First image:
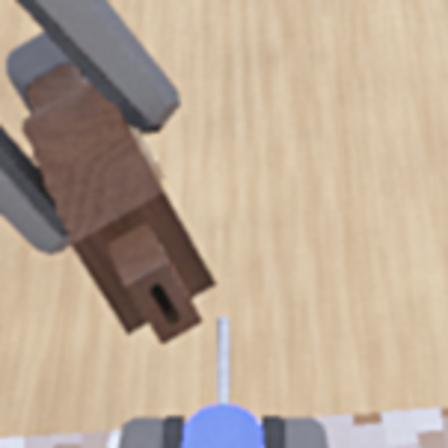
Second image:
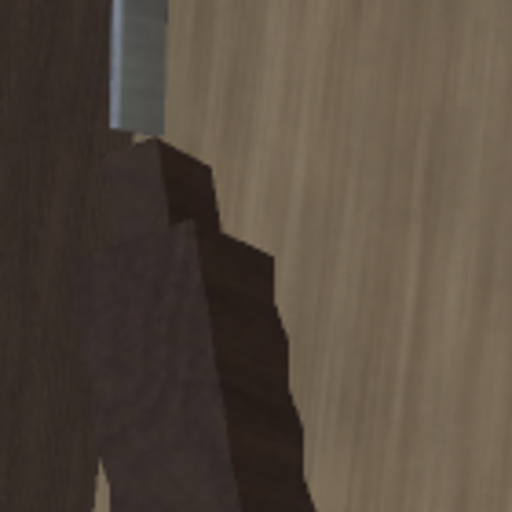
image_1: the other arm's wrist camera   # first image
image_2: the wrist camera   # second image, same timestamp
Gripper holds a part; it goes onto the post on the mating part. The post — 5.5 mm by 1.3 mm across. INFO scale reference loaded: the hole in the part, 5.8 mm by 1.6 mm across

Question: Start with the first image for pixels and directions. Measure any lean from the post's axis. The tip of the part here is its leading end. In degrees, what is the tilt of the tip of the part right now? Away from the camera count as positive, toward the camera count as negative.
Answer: -2°
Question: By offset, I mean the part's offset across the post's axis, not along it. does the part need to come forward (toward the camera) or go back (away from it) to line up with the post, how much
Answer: back, 1.9 mm
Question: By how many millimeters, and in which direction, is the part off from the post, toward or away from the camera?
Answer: 1.9 mm toward the camera
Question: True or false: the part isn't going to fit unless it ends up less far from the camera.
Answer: False
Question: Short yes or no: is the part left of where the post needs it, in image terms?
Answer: Yes
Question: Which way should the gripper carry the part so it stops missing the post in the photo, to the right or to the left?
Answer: It should carry it to the right.
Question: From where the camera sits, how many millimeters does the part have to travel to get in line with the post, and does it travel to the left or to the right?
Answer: 6.3 mm, to the right
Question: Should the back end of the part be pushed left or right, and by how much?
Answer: Right, 16°
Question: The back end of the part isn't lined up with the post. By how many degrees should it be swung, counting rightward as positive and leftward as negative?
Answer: +16°
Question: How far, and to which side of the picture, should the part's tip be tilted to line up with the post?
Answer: 16° to the left
